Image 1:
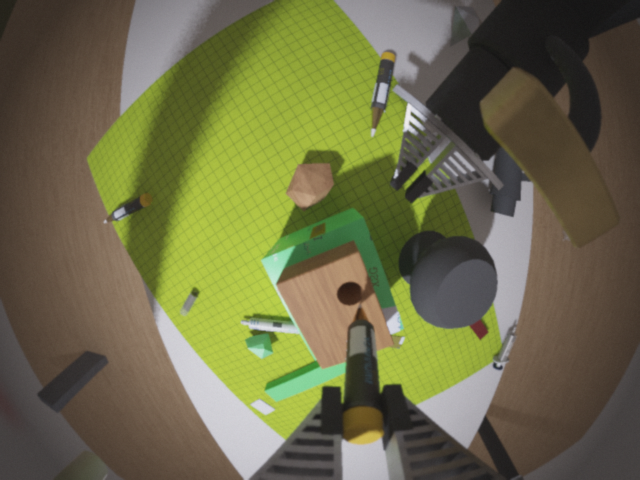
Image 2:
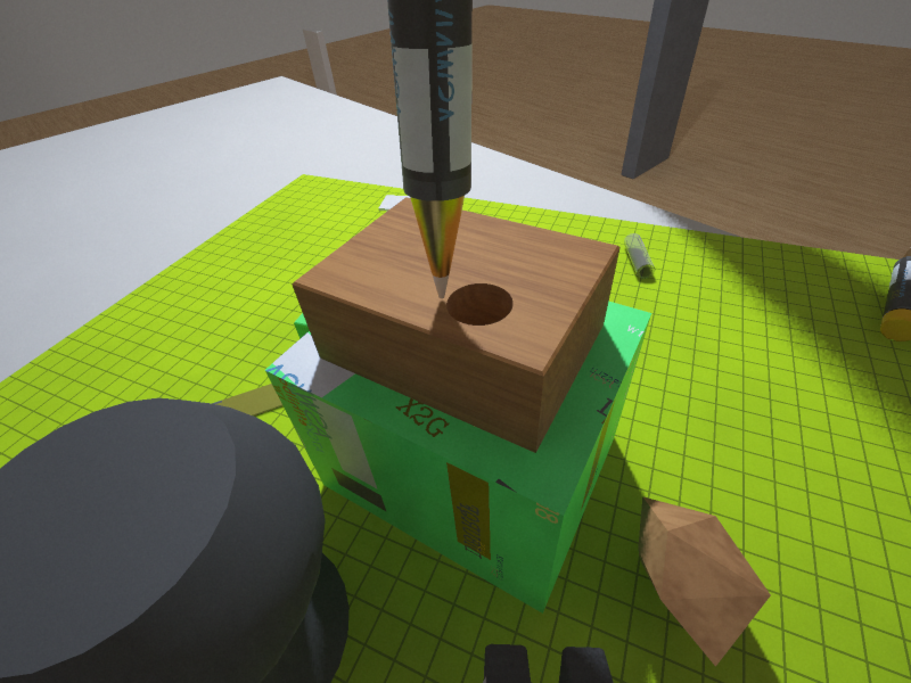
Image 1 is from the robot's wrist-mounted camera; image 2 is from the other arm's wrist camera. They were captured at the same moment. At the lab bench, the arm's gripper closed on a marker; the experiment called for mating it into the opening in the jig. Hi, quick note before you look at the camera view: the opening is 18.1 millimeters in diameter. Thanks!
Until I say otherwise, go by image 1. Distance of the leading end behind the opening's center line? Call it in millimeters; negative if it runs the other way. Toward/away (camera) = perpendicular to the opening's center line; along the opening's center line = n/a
+9.3
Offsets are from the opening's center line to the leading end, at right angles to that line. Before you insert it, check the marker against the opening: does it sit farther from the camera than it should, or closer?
Farther
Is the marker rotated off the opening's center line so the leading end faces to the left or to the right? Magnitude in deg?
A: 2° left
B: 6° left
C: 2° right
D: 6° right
D
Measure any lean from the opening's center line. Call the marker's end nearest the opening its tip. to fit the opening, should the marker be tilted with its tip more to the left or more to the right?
left
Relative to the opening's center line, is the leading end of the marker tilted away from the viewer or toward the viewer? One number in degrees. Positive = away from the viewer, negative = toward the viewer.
-1
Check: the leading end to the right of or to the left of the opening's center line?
right
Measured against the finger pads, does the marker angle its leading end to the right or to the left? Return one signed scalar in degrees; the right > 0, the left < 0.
+5
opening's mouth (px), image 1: [350, 293]
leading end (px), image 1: [360, 304]
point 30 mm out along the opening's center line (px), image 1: [354, 316]
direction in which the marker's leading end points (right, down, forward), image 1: [0.12, -0.27, 0.96]
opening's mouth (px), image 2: [479, 303]
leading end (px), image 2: [441, 297]
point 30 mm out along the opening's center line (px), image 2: [476, 200]
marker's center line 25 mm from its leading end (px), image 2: [438, 209]
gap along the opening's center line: 1.2 mm
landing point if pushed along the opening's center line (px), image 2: [442, 300]
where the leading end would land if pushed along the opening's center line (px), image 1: [359, 303]
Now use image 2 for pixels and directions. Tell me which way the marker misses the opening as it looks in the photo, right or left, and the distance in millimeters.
Left, 10.2 millimeters
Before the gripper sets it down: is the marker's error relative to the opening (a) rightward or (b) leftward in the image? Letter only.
b
